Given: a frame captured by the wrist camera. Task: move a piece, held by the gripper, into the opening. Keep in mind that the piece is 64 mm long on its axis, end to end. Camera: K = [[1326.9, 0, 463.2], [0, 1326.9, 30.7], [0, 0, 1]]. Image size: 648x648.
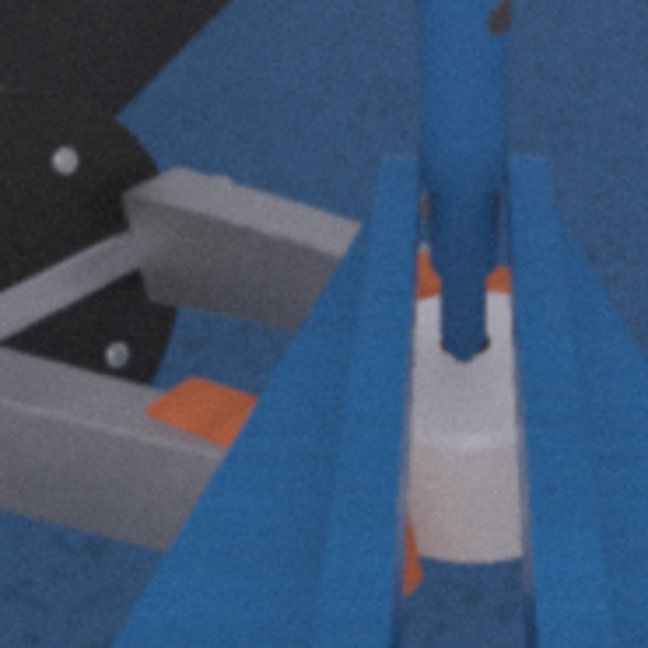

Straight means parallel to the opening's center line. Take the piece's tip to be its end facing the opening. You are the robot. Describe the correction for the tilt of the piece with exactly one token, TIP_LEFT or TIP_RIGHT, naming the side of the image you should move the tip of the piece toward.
TIP_RIGHT

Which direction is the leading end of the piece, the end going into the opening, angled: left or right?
left

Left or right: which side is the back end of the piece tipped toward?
Right

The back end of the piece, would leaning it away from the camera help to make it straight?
Yes

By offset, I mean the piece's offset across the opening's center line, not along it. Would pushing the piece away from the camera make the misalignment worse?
No

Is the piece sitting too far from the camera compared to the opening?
No
